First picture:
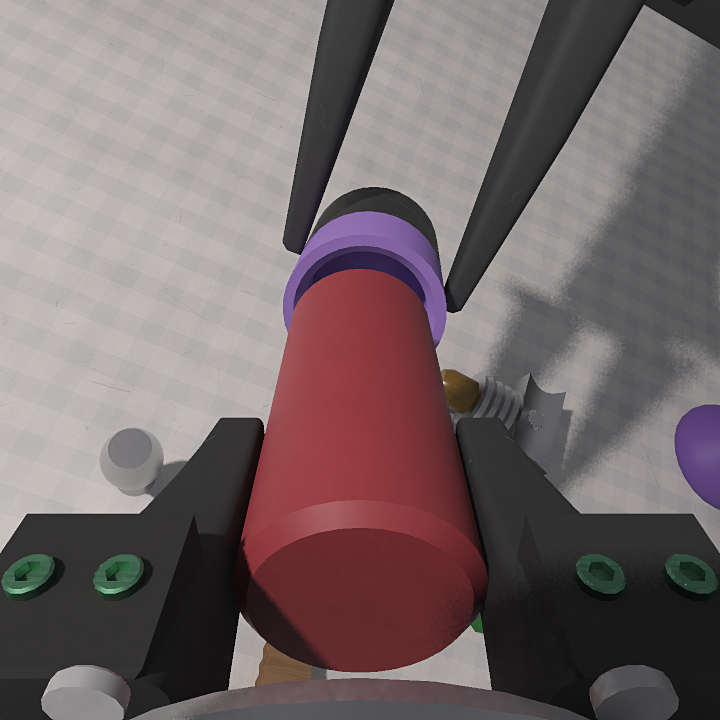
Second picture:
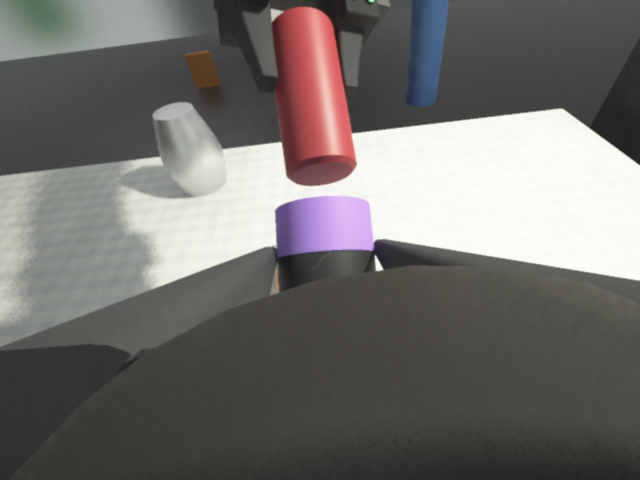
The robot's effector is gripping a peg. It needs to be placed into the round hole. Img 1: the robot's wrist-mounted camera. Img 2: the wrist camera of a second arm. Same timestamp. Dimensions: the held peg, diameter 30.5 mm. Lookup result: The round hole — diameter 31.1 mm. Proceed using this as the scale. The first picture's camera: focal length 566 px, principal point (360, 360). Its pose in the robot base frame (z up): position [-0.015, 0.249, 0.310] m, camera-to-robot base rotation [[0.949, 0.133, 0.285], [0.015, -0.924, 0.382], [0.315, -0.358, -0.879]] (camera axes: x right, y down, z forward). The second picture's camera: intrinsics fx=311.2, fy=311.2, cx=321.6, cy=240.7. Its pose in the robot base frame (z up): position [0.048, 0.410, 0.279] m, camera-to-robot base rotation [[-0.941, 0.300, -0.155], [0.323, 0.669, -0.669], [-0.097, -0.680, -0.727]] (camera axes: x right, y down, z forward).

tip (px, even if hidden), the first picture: (360, 330)
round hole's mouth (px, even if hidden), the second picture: (322, 209)
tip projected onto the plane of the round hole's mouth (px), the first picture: (364, 303)
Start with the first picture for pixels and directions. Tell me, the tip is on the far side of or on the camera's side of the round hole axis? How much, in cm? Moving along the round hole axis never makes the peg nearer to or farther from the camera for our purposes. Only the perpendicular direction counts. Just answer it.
0.29 cm to the camera's side
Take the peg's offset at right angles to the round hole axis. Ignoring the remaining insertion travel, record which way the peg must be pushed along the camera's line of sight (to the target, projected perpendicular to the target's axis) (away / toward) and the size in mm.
Away, 2.9 mm
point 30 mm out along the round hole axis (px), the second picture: (317, 144)
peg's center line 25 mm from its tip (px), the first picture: (360, 394)
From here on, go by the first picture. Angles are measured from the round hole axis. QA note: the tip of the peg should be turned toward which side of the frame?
Right
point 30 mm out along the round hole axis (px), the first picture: (353, 378)
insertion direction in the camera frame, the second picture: [0.07, 0.99, -0.15]
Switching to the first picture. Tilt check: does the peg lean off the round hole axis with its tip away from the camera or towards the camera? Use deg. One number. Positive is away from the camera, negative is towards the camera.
-1
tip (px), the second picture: (322, 175)
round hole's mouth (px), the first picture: (364, 314)
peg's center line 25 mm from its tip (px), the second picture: (313, 121)
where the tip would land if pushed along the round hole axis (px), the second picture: (324, 208)
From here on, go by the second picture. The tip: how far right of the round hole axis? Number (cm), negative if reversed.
0.11
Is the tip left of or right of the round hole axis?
right
